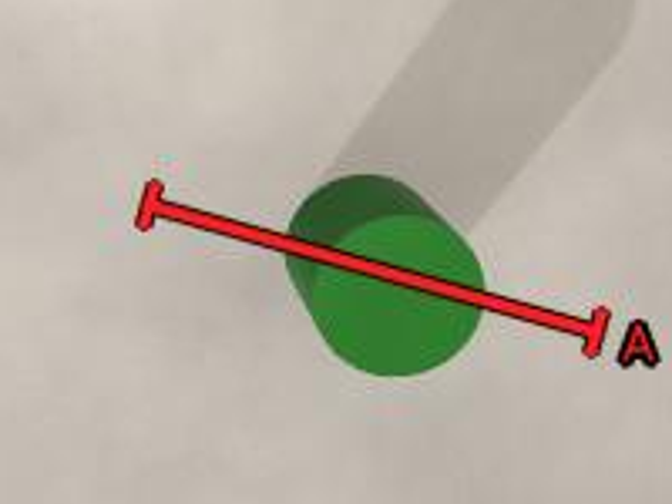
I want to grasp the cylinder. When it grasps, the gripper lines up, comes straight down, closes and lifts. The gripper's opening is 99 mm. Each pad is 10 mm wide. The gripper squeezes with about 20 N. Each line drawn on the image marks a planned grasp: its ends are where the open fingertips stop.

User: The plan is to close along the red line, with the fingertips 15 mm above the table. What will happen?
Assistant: It's held firmly, and lifts cleanly.
